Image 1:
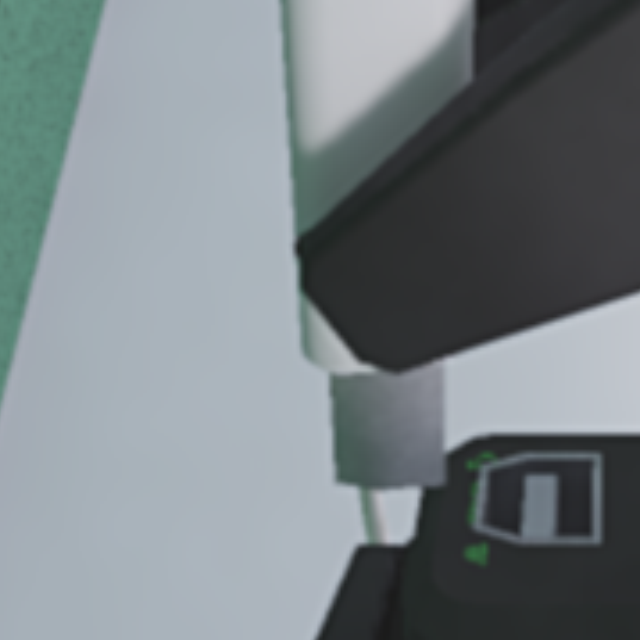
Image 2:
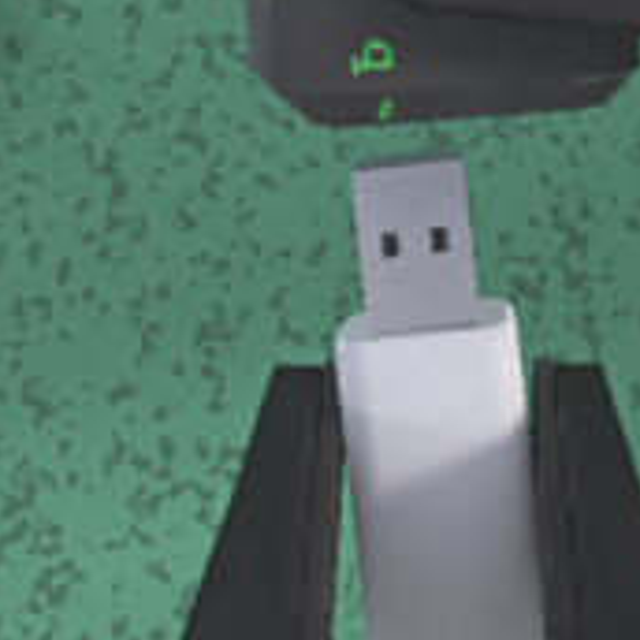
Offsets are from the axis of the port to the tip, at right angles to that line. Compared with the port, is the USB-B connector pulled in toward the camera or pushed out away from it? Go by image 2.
Pushed out

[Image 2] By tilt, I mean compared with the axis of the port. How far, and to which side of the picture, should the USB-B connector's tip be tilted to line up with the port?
3.4° to the right

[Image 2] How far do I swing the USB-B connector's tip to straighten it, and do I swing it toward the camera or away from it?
2.3°, toward the camera

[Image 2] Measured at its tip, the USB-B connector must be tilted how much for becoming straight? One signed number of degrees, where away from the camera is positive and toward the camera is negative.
-2.3°
